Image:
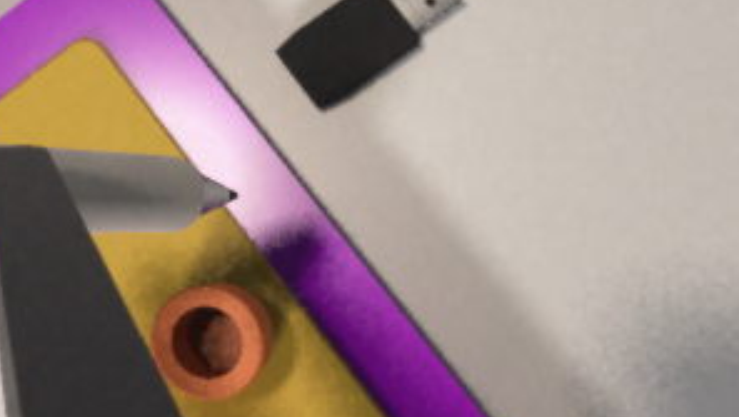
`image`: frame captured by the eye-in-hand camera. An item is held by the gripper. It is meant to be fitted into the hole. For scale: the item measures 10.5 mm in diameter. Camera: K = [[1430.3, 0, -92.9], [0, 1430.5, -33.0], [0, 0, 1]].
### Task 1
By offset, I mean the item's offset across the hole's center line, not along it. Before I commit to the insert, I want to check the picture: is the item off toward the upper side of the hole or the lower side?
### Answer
It's off toward the upper side in the picture.

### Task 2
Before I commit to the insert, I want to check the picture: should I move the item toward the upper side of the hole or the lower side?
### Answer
Move it toward the lower side in the picture.

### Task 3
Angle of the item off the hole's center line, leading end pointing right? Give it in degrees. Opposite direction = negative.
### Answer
20

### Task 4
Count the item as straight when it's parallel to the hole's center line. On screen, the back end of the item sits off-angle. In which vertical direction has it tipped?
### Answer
Down

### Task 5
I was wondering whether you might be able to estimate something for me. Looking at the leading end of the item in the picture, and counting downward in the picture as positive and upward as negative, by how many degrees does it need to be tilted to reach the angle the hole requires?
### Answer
+2°
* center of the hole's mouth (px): [206, 342]
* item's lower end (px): [235, 195]
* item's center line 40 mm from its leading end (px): [103, 191]
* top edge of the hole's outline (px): [205, 306]
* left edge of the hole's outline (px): [170, 341]
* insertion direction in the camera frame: [0.30, 0.20, 0.93]
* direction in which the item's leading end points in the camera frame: [0.61, 0.14, 0.78]

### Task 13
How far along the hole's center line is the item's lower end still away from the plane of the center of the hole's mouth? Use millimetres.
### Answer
Unclear when looking along the axis: probably 42 to 71 mm. A look from the side would help.
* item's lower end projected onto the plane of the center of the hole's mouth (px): [257, 207]
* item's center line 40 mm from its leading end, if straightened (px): [208, 180]
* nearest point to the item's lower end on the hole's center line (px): [174, 357]
